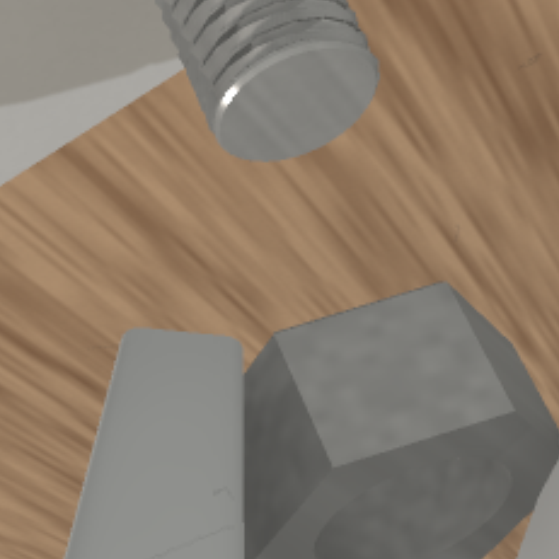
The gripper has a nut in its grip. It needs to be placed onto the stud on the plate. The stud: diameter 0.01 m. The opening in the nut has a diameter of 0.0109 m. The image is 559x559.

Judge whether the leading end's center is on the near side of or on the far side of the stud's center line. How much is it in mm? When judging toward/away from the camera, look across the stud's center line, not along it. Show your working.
Leading end at [352, 388], stud at [298, 107]
Gap along the axis ≈ 14.1 mm
Pushed straight on, it lands at [266, 188]
Its miss has a component of 60.1 px to the far side
Scale that way ≈ 9.88 px/mm
Offset = 60.1 / 9.88 = 6.1 mm
Final answer: far side, 6.1 mm
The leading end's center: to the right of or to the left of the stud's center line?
left
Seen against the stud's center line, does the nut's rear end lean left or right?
right
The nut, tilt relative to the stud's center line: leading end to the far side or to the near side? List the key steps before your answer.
Leading end at [352, 388]
10 mm back along its center line: [424, 542]
If it were straight, that would be at [421, 549]
The difference has a component of 4.7 px to the near side
At about 6.5 px/mm, that's 4.7 / 6.5 = 0.7 mm
Its rear end leans asin(0.7 / 10) = 4° that way, so its leading end points to the far side
Final answer: far side
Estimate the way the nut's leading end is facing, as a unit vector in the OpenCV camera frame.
[-0.29, -0.80, 0.53]
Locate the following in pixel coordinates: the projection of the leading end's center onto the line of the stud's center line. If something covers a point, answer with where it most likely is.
[393, 315]
